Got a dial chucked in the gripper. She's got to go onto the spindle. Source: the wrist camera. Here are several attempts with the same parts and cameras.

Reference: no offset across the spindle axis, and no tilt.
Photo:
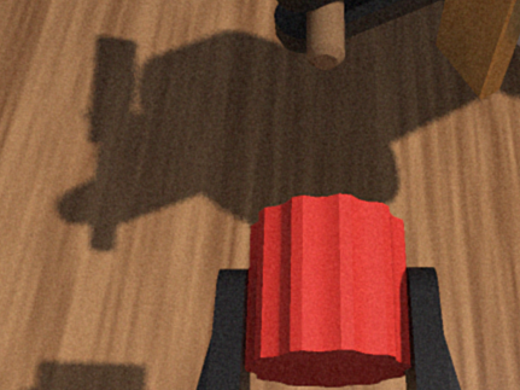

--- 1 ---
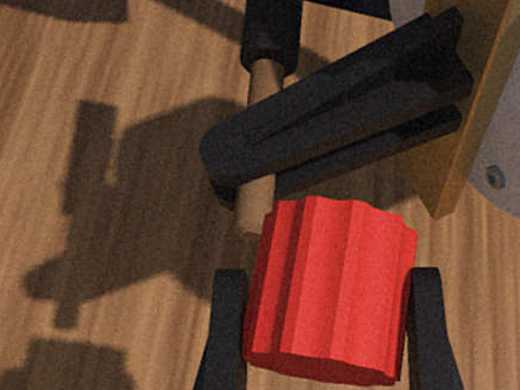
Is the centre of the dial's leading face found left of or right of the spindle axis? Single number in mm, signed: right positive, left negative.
13.7
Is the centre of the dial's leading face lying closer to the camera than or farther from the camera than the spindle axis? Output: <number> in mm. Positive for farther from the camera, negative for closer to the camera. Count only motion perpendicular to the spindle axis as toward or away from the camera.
-14.0
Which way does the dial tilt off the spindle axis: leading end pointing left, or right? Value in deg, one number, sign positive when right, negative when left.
5.1
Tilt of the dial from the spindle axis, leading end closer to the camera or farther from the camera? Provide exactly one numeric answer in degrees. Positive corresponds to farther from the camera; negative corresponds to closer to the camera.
-3.0

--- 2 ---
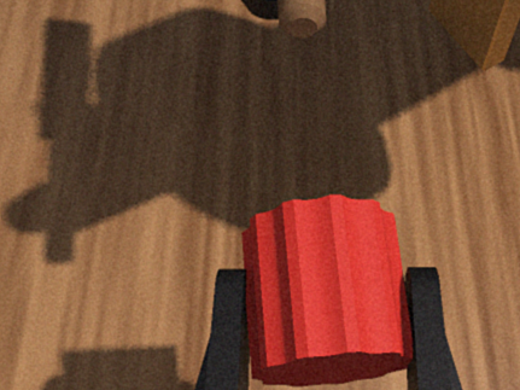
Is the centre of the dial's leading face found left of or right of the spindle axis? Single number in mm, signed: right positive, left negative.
0.6
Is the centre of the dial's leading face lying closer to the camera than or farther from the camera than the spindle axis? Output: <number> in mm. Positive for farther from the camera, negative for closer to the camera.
18.8
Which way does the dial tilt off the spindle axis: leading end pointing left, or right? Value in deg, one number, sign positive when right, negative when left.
-2.8
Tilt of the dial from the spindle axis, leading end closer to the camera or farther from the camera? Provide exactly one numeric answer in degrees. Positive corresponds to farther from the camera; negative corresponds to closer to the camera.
-1.2

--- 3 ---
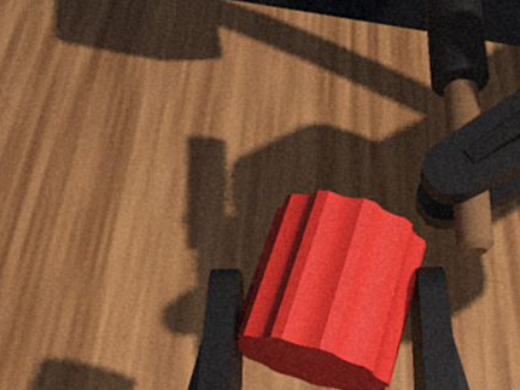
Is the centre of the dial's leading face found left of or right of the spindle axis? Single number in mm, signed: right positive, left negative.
-19.1
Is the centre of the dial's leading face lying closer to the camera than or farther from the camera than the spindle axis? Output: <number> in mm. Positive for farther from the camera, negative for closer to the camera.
-18.6
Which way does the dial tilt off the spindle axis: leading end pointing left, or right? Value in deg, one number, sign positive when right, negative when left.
16.3

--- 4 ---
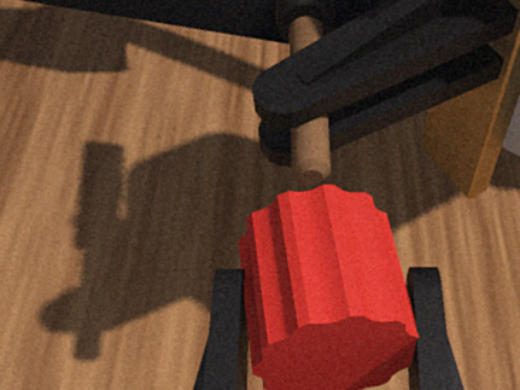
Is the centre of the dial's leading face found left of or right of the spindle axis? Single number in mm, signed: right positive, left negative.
0.1
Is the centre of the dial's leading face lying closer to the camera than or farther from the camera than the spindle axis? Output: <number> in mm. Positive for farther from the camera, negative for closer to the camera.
-2.0
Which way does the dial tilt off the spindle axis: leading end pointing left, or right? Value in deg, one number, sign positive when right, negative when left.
-6.8
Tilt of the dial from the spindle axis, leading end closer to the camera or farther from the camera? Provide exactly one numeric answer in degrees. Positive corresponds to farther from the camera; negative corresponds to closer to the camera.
6.9

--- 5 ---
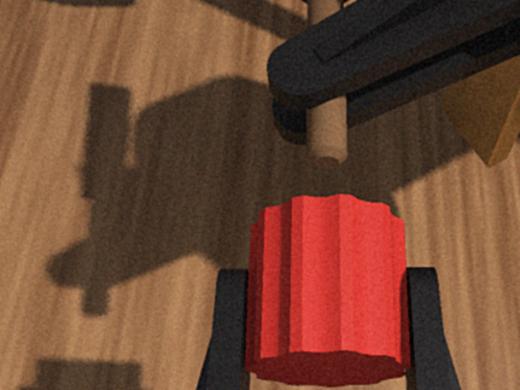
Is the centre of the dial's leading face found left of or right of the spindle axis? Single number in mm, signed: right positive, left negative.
0.0
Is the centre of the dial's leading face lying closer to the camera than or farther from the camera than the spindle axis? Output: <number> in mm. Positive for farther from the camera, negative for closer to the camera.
0.1
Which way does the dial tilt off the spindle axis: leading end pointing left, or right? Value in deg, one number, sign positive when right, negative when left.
0.2
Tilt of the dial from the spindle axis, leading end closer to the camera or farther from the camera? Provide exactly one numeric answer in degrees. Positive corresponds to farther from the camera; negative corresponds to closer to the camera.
-0.4

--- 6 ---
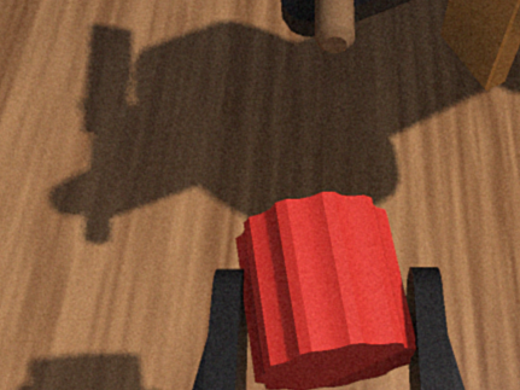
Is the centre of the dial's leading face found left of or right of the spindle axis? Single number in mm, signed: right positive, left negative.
-3.7
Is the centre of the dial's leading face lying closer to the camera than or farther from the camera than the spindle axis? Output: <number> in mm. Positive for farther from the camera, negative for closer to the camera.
3.9
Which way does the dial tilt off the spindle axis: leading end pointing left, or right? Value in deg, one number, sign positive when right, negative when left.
-9.4
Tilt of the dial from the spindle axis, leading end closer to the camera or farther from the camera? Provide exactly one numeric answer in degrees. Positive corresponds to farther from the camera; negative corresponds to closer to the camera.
0.8

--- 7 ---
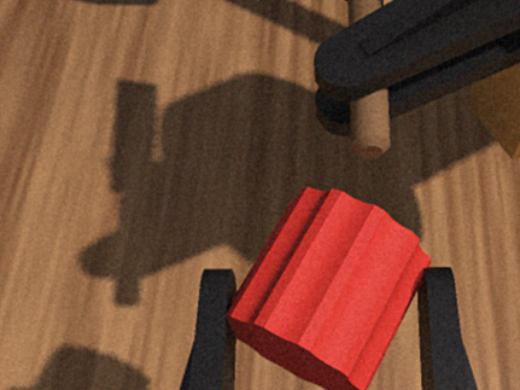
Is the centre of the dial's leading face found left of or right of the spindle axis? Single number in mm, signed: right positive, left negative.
-1.9
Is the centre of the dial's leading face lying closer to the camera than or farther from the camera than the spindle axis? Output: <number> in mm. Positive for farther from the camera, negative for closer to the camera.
-3.8
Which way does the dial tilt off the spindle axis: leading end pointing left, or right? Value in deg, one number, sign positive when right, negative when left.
28.1
